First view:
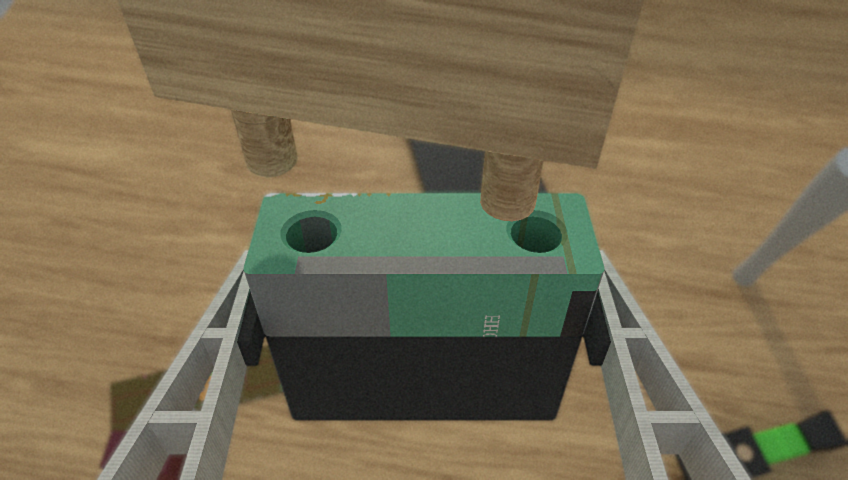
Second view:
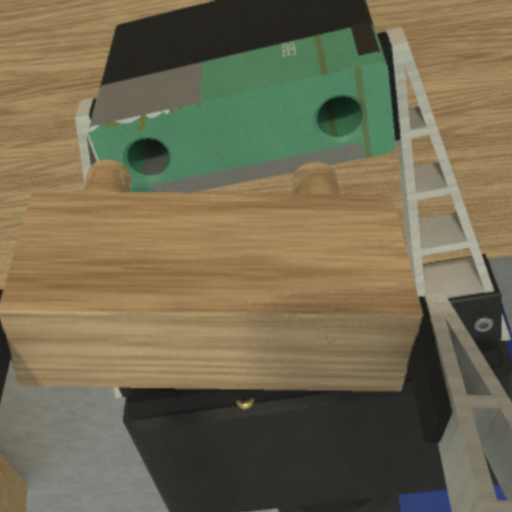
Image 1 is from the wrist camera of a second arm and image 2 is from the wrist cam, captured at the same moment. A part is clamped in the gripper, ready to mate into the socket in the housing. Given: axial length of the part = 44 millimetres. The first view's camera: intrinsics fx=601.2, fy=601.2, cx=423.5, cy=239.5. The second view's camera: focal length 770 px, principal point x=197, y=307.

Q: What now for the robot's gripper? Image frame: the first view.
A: Twist the part 14° anticlockwise, as seen from its rear end. Move the part 5.9 mm to the right. Then push it straight in.
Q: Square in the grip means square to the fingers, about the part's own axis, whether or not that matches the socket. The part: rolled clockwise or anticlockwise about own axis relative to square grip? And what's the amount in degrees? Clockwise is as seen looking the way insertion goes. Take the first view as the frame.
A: 0°
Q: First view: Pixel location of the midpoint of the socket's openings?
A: x=423, y=230
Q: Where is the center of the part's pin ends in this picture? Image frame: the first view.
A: x=386, y=182
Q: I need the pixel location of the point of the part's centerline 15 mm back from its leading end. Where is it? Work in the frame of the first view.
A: x=381, y=101
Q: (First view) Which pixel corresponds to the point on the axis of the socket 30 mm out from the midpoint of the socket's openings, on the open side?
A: x=423, y=71
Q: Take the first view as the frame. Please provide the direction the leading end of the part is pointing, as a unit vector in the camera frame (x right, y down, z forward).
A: [0.00, 0.68, 0.74]
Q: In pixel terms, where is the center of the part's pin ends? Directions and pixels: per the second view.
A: x=211, y=177
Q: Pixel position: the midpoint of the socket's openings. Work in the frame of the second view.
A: x=241, y=139
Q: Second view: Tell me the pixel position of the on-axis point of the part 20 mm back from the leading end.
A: x=210, y=247
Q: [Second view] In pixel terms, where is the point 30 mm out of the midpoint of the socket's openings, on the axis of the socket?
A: x=243, y=234
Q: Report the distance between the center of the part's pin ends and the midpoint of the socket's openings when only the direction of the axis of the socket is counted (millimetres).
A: 10.7
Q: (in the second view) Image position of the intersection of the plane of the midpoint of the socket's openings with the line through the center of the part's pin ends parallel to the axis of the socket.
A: x=212, y=146
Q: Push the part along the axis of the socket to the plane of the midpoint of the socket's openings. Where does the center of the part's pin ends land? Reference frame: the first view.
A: x=388, y=231
